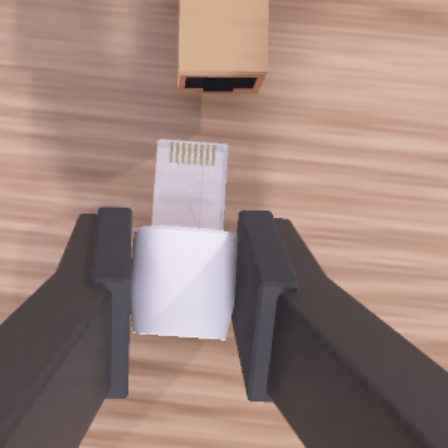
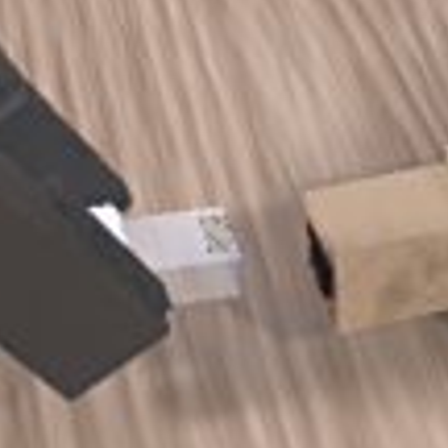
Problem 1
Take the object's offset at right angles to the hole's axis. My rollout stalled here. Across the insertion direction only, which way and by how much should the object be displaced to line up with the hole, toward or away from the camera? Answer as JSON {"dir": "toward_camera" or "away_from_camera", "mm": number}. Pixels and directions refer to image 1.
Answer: {"dir": "away_from_camera", "mm": 2}

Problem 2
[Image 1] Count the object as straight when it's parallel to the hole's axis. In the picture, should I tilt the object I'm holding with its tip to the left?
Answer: Yes

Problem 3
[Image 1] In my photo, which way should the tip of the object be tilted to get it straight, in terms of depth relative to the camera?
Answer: Toward the camera

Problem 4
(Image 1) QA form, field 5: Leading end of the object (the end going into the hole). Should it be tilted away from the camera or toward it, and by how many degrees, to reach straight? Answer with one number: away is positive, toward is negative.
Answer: -3°

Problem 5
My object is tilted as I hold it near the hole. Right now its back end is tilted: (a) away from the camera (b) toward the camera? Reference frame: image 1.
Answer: b

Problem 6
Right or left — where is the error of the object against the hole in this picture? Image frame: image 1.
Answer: Left
